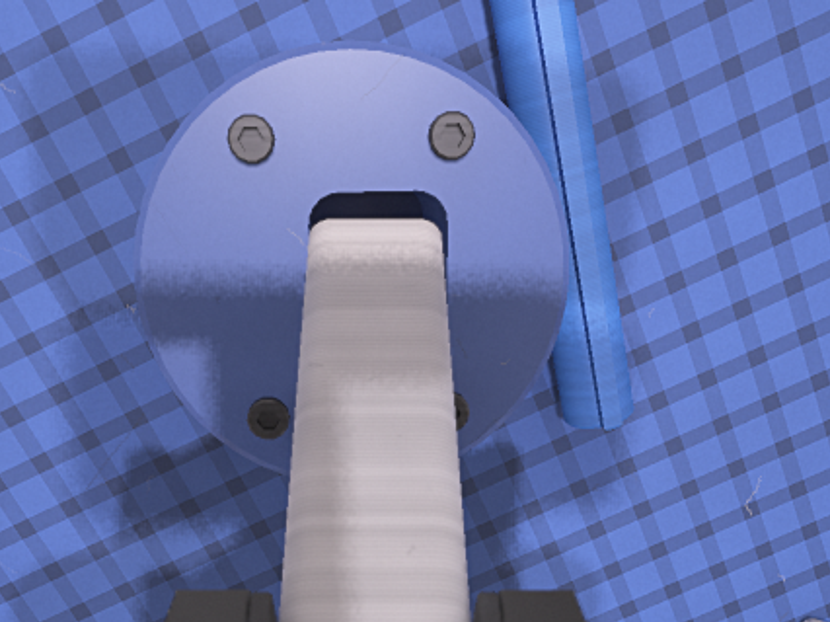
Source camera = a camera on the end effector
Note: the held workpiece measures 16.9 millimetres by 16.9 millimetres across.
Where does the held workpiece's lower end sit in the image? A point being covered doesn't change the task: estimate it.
(375, 268)
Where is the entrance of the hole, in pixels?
(379, 263)
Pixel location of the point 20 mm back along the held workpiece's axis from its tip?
(375, 377)
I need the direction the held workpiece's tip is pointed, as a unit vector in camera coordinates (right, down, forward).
[0.00, -0.79, 0.61]
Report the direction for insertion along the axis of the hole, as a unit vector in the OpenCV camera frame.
[-0.07, -0.33, 0.94]
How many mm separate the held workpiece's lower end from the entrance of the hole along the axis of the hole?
Unclear when looking along the axis: roughly 3 to 16 mm. A look from the side would settle it.
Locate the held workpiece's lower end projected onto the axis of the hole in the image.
(382, 268)
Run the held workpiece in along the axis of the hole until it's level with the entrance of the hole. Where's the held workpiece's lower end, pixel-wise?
(372, 263)
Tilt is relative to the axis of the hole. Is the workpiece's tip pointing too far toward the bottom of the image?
No
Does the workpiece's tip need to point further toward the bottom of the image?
Yes
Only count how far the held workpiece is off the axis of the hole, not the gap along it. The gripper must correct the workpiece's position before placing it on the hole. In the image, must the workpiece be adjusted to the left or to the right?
To the right
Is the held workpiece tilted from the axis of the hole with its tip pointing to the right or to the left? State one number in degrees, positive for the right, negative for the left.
3
